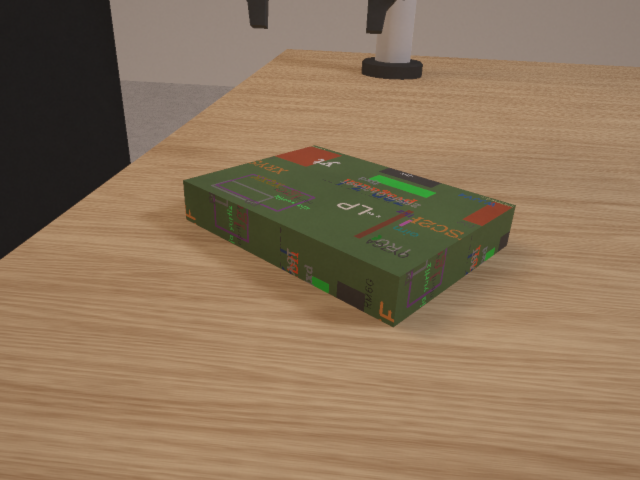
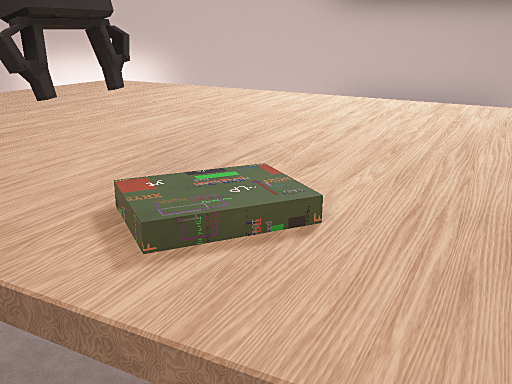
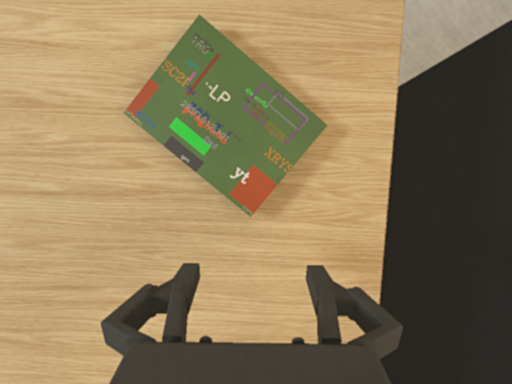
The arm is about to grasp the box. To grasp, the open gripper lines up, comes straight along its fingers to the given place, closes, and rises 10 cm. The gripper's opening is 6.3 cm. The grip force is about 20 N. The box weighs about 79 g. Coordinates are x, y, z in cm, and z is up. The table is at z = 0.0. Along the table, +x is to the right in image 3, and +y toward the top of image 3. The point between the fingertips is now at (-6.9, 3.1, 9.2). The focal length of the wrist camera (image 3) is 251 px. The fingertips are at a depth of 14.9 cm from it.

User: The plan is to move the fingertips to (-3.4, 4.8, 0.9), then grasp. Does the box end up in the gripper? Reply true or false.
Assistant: false
